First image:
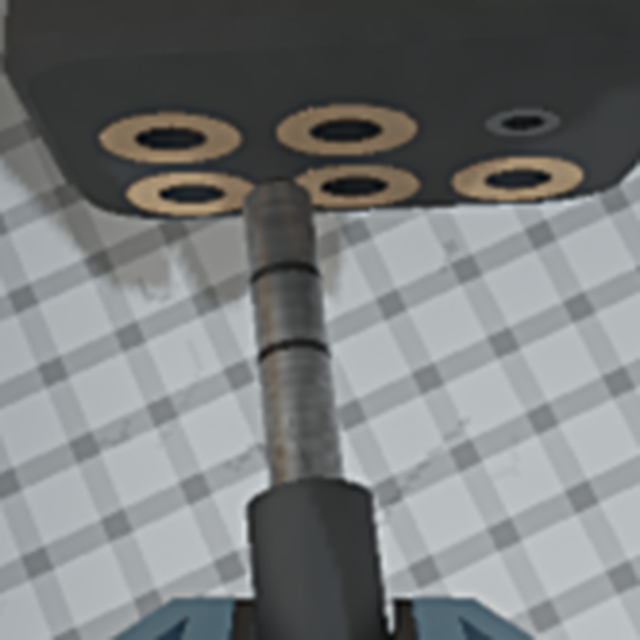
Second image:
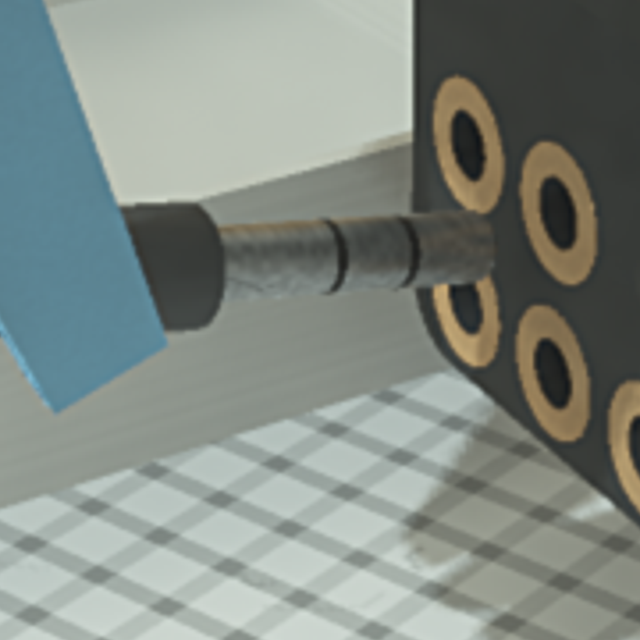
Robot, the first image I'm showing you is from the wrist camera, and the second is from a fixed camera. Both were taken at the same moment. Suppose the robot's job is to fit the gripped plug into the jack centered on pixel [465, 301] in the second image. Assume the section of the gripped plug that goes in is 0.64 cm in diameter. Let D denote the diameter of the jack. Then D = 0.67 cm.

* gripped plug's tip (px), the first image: [275, 190]
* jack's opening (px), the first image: [192, 193]
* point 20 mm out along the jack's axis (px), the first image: [192, 398]
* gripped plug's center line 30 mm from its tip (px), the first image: [309, 503]
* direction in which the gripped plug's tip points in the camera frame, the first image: [-0.10, -0.82, 0.56]
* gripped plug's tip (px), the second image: [481, 245]
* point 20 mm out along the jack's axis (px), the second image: [271, 350]
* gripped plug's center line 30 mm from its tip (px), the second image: [191, 265]
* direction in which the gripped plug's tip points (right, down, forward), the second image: [0.81, -0.12, 0.58]
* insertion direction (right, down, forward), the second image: [0.87, -0.25, 0.41]
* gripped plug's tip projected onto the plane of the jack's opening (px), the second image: [517, 237]
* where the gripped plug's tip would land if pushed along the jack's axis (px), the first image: [275, 153]

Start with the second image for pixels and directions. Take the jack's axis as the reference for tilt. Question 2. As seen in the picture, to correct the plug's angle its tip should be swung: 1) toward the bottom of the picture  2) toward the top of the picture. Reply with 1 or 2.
2

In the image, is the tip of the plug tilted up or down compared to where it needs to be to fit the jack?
down

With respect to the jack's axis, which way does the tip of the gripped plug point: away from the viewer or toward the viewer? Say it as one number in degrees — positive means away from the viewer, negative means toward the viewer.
11

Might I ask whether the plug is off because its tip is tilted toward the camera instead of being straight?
No

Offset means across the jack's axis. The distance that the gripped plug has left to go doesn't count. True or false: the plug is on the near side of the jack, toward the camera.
True

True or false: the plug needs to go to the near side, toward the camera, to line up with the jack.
False
